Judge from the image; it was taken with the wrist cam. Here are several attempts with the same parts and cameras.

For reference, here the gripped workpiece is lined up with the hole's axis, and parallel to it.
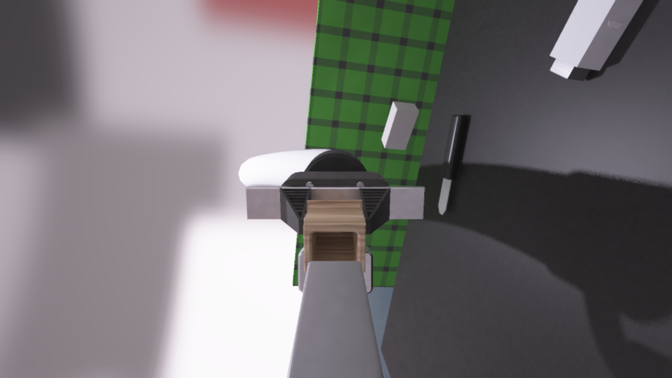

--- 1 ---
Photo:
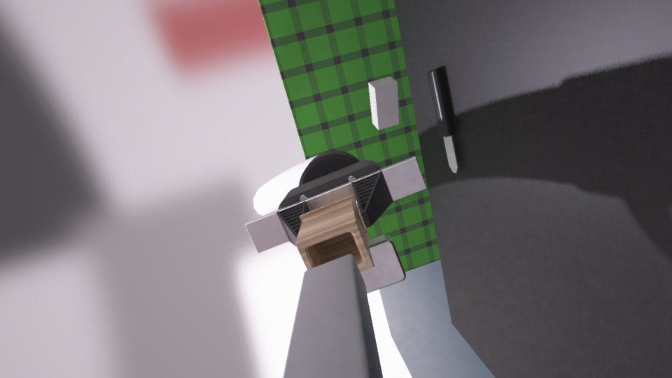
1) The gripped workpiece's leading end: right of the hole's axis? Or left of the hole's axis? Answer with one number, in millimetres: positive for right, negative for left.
-0.2
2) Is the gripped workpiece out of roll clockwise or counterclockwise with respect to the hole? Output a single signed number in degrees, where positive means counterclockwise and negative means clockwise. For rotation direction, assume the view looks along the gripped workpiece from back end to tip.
0.0
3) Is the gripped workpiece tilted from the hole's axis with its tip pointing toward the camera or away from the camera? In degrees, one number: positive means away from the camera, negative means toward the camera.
0.0
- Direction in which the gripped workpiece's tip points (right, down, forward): [0.00, -0.19, 0.98]

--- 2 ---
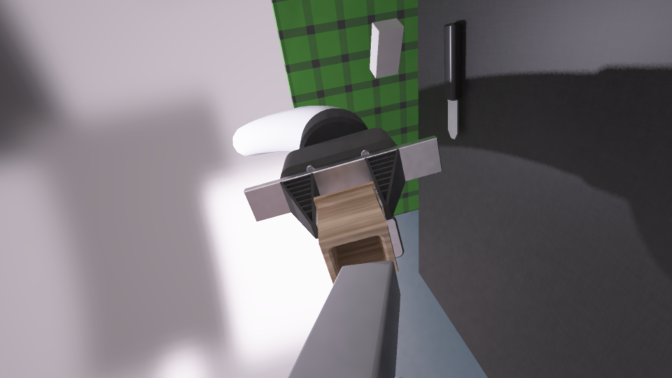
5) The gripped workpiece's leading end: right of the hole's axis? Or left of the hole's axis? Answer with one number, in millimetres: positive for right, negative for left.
1.9
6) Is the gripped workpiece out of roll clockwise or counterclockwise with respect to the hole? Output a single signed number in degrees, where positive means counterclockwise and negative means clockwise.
-1.4
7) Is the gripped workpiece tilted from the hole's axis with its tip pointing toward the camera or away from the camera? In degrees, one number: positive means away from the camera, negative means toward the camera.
15.5
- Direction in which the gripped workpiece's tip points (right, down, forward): [0.22, -0.19, 0.96]

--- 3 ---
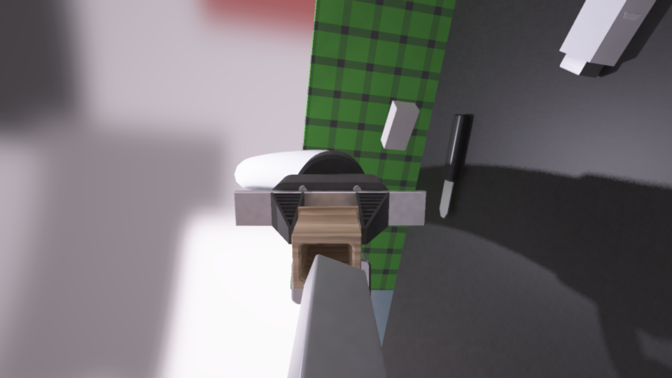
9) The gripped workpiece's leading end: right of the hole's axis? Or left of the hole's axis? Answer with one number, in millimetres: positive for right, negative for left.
3.2
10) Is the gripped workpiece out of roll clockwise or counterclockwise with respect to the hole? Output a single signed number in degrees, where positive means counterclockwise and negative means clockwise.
-21.0
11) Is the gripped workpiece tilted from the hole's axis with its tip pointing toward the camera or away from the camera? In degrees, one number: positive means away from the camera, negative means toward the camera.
0.0
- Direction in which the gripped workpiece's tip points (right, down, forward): [0.00, -0.19, 0.98]

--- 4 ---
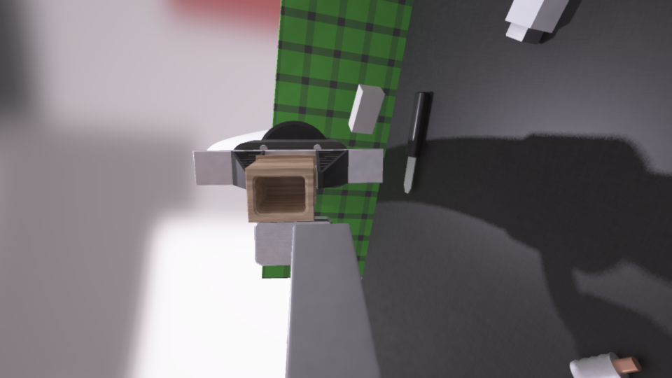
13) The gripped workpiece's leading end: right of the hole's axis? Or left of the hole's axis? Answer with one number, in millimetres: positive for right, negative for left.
15.3
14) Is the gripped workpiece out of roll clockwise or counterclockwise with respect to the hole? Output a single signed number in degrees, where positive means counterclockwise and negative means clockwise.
0.0
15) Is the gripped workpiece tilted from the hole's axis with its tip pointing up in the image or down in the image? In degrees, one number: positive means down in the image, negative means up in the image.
-17.5
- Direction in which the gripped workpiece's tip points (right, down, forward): [-0.08, -0.48, 0.87]

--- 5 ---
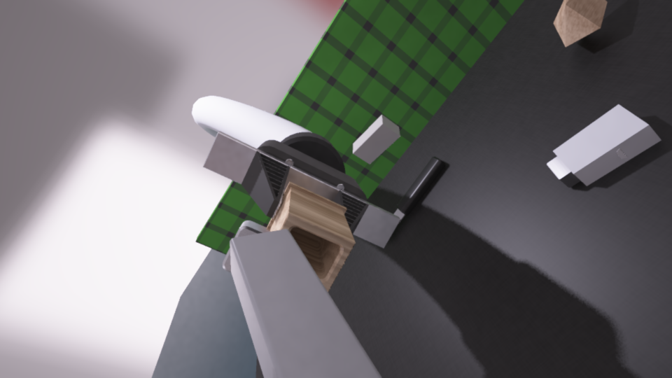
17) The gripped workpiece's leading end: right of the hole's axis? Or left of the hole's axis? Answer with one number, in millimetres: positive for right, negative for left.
-16.5
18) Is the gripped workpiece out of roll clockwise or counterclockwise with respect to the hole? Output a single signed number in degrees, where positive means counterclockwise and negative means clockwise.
24.5
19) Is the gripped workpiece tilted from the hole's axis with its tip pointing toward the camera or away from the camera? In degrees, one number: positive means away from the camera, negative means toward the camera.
-10.7
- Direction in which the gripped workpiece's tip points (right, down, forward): [-0.45, -0.43, 0.78]

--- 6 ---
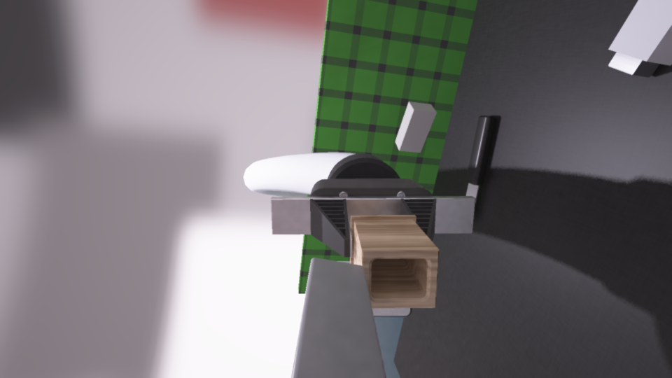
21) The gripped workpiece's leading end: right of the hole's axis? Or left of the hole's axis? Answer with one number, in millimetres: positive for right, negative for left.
-22.1
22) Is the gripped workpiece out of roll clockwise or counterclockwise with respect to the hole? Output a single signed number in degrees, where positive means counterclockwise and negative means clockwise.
-10.3
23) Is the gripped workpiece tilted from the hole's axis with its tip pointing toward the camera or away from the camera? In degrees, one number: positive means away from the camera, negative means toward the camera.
-0.1
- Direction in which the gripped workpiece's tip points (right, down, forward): [0.00, -0.19, 0.98]

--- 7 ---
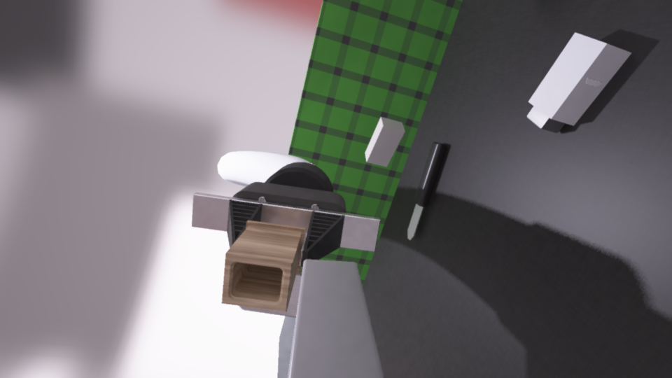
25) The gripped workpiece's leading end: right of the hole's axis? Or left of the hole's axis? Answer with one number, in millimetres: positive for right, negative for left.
25.6
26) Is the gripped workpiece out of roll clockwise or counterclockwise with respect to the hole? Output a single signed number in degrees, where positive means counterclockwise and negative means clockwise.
3.5
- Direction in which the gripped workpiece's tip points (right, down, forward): [-0.04, -0.20, 0.98]
